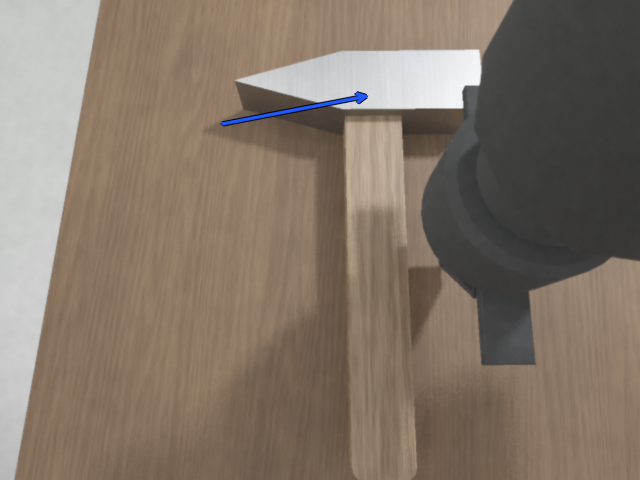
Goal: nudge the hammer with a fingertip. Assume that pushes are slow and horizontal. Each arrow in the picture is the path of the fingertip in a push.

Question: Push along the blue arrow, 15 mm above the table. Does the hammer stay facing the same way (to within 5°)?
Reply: No
